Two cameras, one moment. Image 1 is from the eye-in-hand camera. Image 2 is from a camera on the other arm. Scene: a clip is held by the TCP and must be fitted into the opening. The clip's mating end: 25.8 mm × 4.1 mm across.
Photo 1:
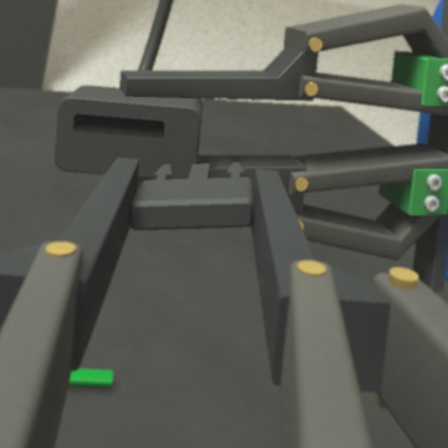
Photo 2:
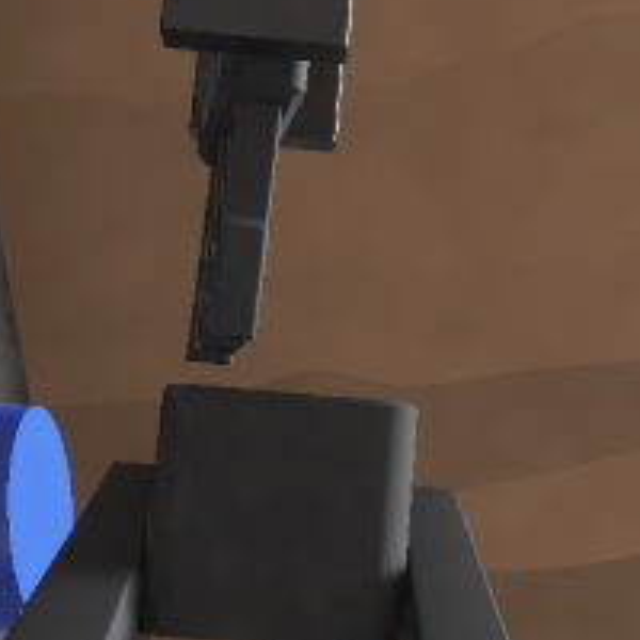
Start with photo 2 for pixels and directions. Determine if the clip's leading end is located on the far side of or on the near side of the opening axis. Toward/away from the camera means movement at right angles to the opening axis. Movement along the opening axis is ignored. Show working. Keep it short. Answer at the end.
Photo 2: leading end at (217, 350), opening at (328, 407)
Photo 1: leading end at (201, 170), opening at (118, 126)
Let g be the gap along the axis, d the offset away from photo 2's camera, and s the offset to the right in photo 2
s ≈ -10.8 mm
In photo 2 it looks 4.1 mm out along the axis: 1.0 g - 0.04 d = 4.1
In photo 1 it looks 27.5 mm across the axis (right is positive): -0.87 d - 0.5 s = 27.5
Solving: g = 3.1 mm, d = -25.4 mm
So: Near side
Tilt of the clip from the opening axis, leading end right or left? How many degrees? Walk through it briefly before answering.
Leading end at (217, 350)
20 mm back along its center line: (245, 127)
If it were straight, that would be at (240, 125)
The difference has a component of 4.9 px right
At about 11.23 px/mm, that's 4.9 / 11.23 = 0.4 mm
Its rear end leans asin(0.4 / 20) = 1° that way, so its leading end points left
So: Left, 1 degree
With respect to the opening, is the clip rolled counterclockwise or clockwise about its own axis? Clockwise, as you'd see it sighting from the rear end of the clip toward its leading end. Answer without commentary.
Counterclockwise
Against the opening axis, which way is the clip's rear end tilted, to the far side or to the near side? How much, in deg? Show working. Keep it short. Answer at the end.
Leading end at (217, 350)
20 mm back along its center line: (245, 127)
If it were straight, that would be at (240, 125)
The difference has a component of 1.9 px to the far side
At about 2.4 px/mm, that's 1.9 / 2.4 = 0.8 mm
Its rear end leans asin(0.8 / 20) = 2° that way, so its leading end points to the near side
So: Far side, 2 degrees
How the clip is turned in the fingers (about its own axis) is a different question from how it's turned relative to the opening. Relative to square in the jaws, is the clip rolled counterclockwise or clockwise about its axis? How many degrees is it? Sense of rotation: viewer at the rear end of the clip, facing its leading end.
Counterclockwise, 7 degrees
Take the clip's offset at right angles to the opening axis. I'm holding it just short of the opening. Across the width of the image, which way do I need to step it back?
To the right.
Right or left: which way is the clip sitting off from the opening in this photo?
left
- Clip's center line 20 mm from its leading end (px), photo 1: (196, 191)
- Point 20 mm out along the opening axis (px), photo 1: (106, 144)
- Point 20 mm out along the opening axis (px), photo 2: (344, 214)
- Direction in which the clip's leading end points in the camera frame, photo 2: [-0.10, 0.96, -0.26]
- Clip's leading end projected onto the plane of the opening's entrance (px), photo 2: (214, 384)
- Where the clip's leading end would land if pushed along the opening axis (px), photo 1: (201, 167)
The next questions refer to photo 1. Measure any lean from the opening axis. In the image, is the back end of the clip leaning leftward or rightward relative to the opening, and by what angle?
Leftward, 3°
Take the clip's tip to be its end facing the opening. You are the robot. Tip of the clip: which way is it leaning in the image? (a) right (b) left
a
